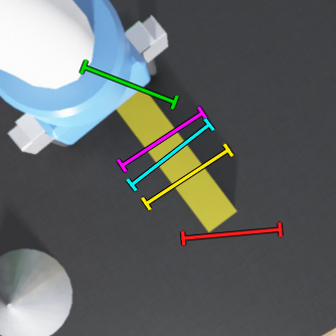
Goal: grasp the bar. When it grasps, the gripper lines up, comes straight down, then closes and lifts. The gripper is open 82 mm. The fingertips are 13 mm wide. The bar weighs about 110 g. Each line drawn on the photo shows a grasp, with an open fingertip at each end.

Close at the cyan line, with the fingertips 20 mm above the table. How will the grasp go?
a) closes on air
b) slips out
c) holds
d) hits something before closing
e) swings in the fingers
c
